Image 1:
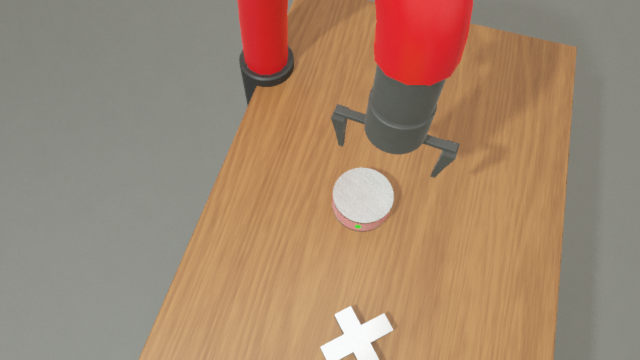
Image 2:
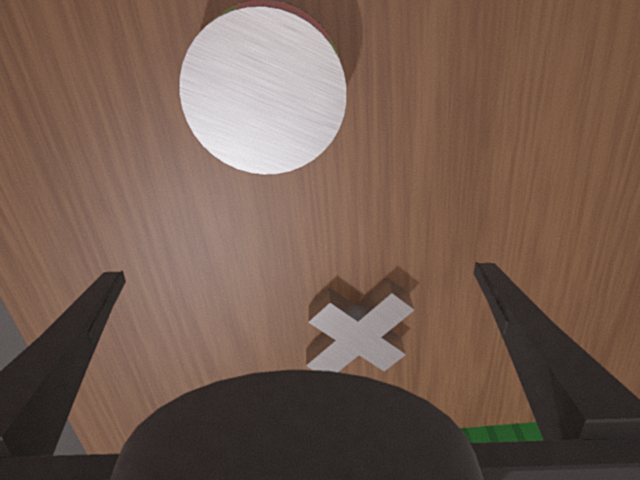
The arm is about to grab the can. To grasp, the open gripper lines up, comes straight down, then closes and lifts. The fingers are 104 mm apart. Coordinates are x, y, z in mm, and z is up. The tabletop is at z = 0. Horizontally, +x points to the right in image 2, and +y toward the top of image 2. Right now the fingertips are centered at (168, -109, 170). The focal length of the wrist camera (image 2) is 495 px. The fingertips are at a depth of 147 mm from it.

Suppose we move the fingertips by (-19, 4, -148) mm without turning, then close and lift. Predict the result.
It's held firmly, and lifts cleanly.
